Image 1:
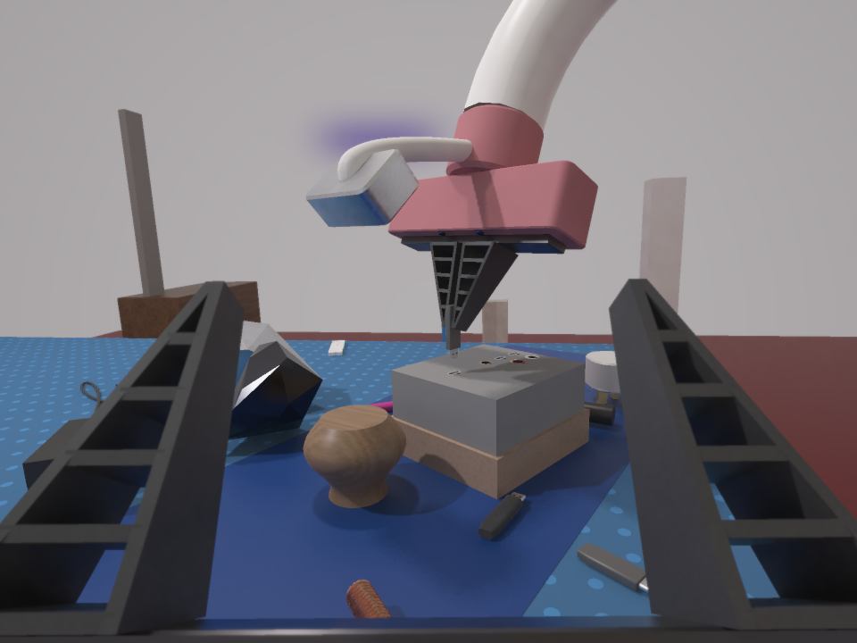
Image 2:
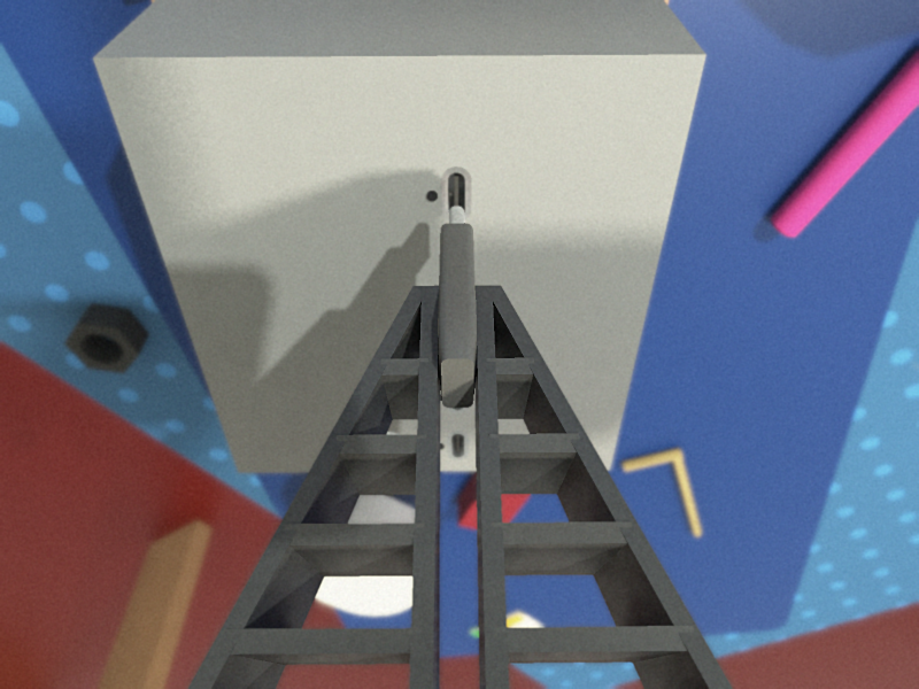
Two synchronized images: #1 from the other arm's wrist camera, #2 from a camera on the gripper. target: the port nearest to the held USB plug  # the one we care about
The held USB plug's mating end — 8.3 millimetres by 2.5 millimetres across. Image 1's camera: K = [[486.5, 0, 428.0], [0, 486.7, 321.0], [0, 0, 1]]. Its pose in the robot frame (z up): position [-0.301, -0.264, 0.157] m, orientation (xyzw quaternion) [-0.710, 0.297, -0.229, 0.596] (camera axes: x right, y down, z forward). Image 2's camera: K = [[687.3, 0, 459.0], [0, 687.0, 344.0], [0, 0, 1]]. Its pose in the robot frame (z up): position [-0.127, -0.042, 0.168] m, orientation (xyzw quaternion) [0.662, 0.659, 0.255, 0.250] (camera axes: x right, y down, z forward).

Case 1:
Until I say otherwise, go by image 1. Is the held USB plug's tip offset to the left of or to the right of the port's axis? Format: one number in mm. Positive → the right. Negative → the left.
0.0
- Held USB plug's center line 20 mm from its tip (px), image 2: (457, 301)
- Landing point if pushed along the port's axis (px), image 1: (453, 372)

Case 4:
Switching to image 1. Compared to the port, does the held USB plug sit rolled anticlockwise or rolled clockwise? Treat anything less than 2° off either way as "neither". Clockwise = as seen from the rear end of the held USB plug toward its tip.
neither

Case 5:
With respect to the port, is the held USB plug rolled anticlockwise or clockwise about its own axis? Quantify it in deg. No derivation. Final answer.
0°
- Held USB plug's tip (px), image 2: (456, 227)
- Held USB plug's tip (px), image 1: (453, 358)
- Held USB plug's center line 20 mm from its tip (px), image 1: (453, 329)
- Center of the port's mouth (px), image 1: (453, 372)
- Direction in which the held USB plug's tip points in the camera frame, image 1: [0.03, 0.98, 0.19]

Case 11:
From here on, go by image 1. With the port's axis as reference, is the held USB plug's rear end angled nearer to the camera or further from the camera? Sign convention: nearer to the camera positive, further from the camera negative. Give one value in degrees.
0

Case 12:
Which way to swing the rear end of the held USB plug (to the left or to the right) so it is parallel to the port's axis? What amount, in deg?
0°
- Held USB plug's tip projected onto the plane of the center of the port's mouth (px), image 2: (456, 195)
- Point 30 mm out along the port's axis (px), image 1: (453, 330)

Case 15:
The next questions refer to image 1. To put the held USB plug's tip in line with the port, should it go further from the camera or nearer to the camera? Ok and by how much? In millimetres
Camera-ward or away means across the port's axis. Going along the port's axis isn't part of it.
0.0 mm
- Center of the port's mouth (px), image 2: (456, 195)
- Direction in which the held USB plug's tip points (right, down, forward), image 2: [-0.01, -0.67, 0.75]
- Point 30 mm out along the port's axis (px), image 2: (457, 299)
